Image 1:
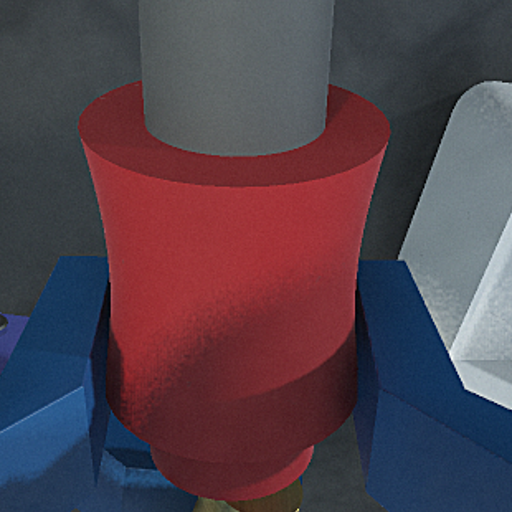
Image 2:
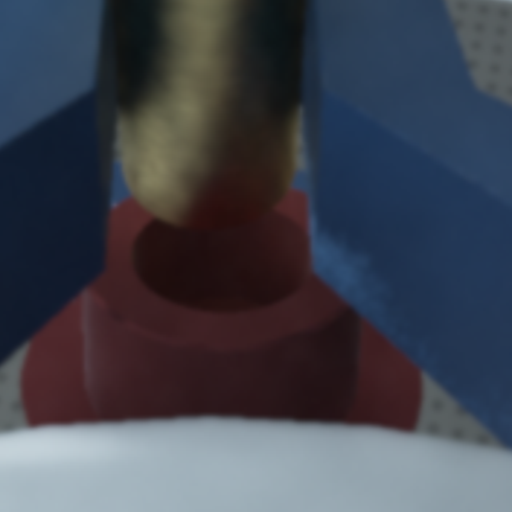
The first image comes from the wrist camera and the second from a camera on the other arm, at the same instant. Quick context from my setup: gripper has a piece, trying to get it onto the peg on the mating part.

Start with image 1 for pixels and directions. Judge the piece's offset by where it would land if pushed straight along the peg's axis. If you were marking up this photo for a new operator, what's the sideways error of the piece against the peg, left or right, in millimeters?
Left, 5.0 mm

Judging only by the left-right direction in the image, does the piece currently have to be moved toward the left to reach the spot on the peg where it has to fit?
No

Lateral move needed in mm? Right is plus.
5.0 mm

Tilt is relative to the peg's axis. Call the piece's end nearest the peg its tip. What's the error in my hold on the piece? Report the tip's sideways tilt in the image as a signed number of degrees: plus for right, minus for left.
16°

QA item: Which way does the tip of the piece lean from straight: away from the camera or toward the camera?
The tip leans 5° away from the camera.
